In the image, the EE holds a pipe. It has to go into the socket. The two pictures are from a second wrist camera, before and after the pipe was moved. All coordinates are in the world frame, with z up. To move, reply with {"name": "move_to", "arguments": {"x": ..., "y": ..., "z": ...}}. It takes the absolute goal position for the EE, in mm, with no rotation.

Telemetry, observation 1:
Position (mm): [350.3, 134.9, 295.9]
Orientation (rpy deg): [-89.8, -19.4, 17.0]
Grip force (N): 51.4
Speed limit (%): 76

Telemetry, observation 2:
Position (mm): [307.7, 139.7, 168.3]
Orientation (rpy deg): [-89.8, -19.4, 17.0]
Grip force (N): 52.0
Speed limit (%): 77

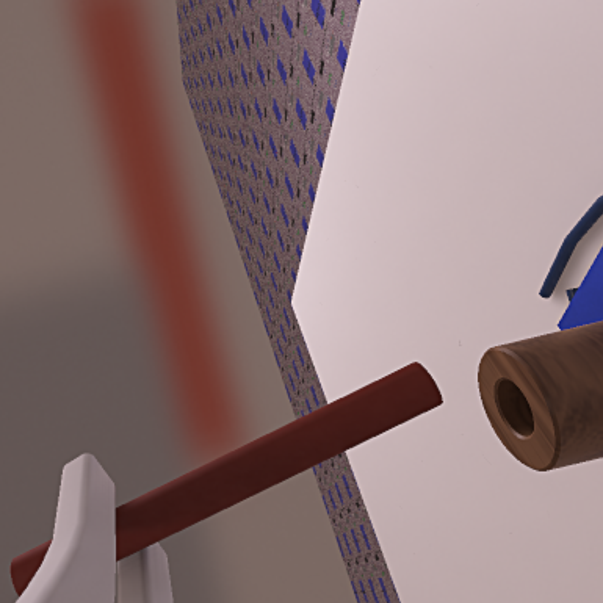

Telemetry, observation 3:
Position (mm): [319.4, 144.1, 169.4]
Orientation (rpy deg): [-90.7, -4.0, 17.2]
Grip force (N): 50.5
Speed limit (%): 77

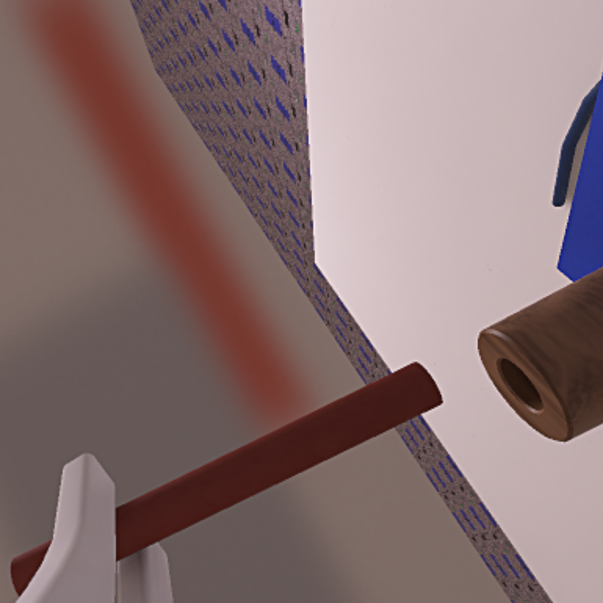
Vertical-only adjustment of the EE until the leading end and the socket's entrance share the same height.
{"name": "move_to", "arguments": {"x": 319.4, "y": 144.1, "z": 158.9}}

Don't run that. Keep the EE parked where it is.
{"name": "move_to", "arguments": {"x": 319.4, "y": 144.1, "z": 169.4}}
